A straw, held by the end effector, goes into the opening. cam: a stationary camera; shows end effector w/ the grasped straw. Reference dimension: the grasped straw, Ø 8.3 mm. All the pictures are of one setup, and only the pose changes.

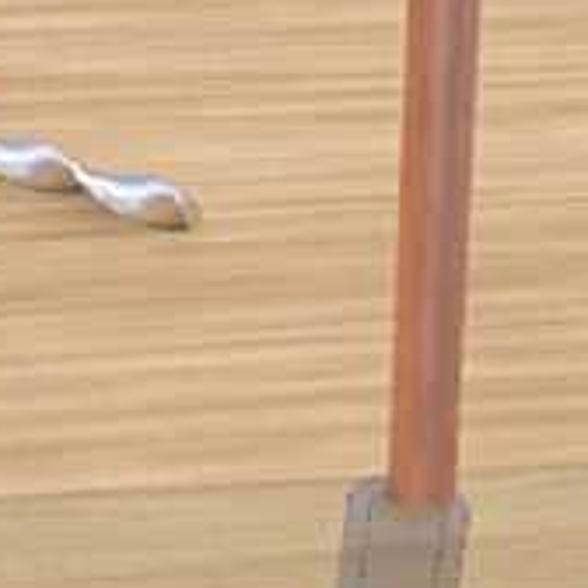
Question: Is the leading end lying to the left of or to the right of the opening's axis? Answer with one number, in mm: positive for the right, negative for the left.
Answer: 1.3
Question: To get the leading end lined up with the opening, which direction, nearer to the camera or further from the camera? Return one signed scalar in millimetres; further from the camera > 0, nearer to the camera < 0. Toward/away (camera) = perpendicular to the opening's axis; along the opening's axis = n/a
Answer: -0.8
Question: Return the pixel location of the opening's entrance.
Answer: x=408, y=504

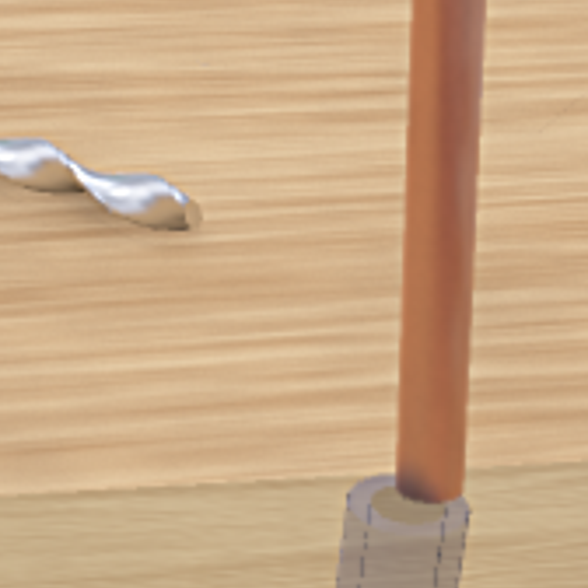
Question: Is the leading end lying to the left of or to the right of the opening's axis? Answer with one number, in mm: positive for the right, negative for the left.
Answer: 2.2
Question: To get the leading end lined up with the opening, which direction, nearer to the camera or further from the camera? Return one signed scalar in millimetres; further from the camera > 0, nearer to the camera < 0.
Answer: -3.8
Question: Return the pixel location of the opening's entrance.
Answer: x=408, y=504

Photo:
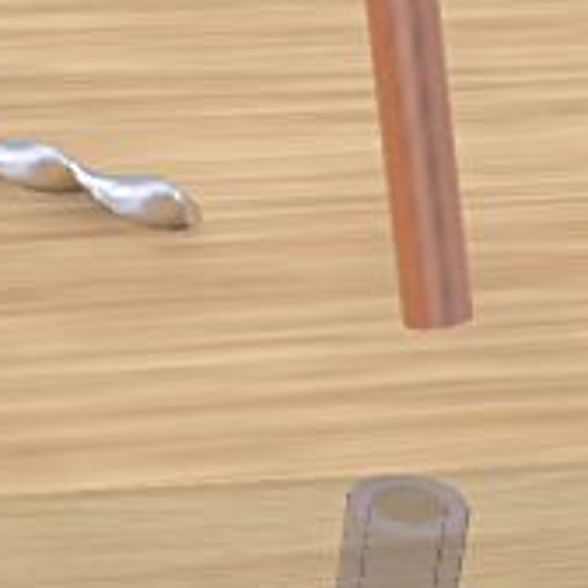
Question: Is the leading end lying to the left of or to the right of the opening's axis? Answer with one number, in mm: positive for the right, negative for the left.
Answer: 0.4
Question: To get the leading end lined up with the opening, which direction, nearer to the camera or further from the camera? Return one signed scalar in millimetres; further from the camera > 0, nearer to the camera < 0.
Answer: -4.3
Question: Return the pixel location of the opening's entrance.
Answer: x=408, y=504

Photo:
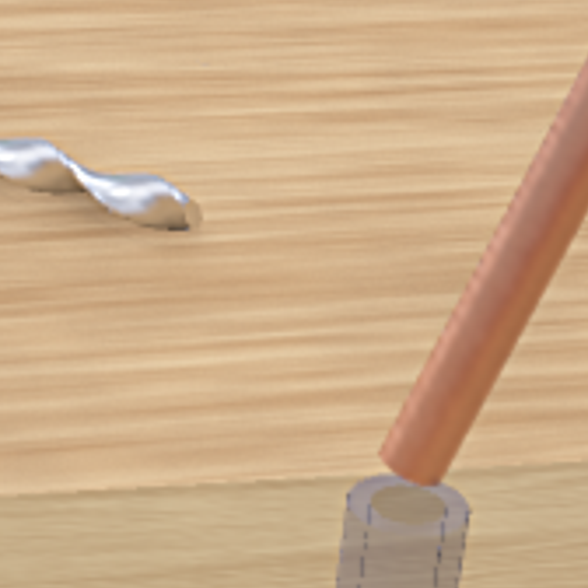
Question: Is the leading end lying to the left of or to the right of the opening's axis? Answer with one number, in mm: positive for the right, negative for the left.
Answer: -0.4
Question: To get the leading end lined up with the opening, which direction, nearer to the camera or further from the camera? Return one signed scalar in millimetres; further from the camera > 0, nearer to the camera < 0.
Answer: -1.3
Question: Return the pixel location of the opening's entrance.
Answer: x=408, y=504

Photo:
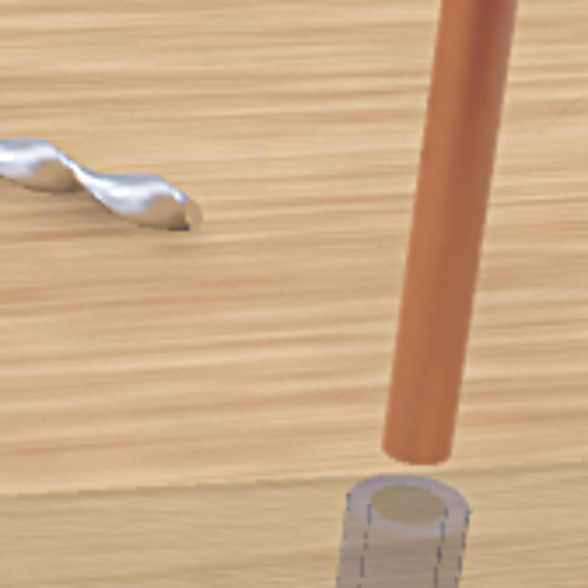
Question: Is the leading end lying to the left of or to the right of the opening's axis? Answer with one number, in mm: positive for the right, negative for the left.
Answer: 0.0
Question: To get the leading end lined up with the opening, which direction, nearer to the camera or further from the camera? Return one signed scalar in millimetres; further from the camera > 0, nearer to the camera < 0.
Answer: 0.0
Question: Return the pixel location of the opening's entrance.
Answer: x=408, y=504

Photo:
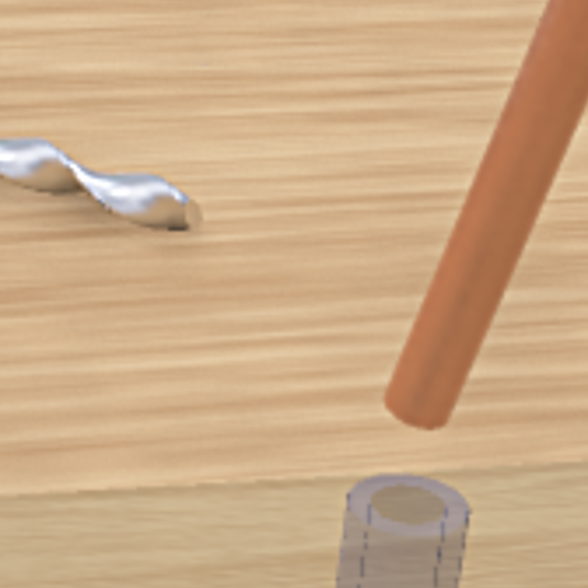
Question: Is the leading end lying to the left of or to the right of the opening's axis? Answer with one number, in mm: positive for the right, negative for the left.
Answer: -0.7
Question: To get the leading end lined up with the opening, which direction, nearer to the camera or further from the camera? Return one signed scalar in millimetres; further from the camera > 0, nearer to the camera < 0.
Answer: -3.4
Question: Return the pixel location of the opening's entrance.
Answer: x=408, y=504

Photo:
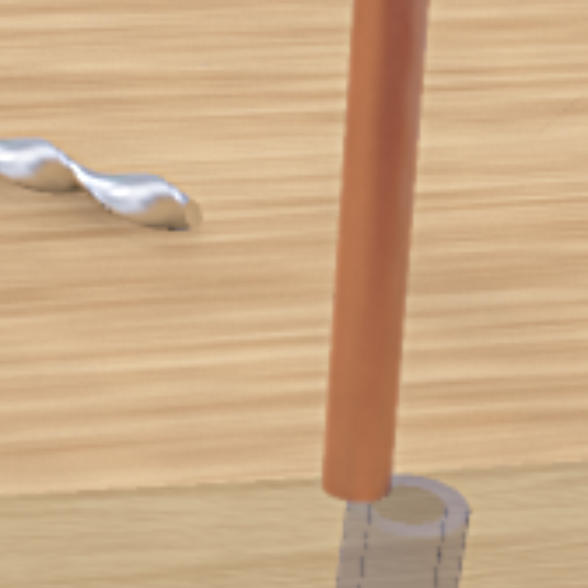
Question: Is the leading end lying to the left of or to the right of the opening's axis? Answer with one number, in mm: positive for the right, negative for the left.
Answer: -6.4
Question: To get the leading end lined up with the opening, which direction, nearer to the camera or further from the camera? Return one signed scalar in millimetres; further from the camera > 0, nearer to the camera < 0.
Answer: 3.2
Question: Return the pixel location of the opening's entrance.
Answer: x=408, y=504

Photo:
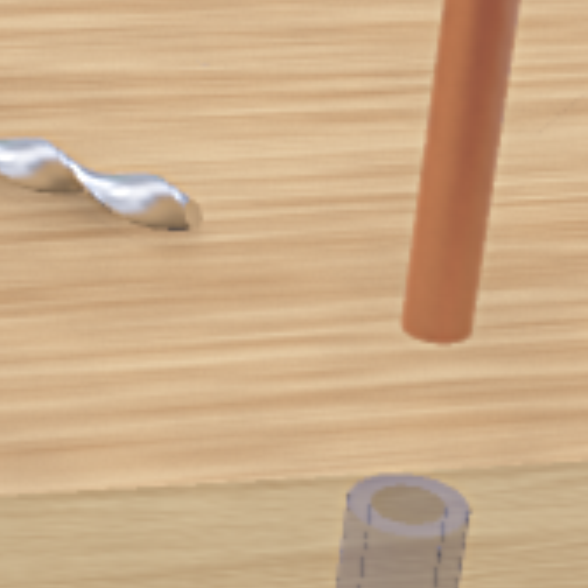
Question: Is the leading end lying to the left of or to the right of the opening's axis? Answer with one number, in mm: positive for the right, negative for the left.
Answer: 0.3
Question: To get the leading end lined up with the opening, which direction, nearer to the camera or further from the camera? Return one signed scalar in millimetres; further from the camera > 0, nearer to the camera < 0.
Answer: -0.2
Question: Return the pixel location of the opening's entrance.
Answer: x=408, y=504
